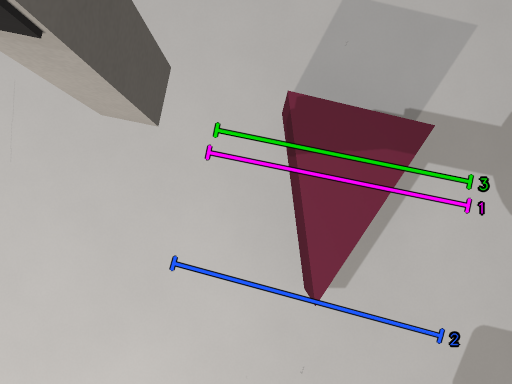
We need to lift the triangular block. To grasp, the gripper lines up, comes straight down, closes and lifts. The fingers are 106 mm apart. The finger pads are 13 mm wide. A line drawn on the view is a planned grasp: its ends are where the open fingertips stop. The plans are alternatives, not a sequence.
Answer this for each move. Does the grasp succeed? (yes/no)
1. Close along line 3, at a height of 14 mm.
yes
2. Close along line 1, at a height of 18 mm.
yes
